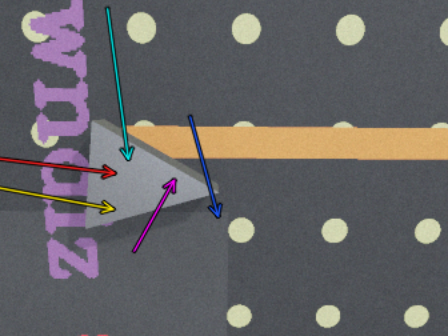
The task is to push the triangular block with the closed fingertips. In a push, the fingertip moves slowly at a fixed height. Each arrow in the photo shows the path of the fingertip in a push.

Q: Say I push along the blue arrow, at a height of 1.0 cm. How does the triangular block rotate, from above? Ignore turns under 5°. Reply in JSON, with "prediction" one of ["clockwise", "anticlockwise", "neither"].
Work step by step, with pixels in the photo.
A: The push goes from (190, 116) to (218, 216).
In the photo, it goes mostly down.
The center of mass is at (136, 177).
The push's line passes right of the center of mass.
Pushing down, right of the center of mass, turns it clockwise.
Answer: {"prediction": "clockwise"}
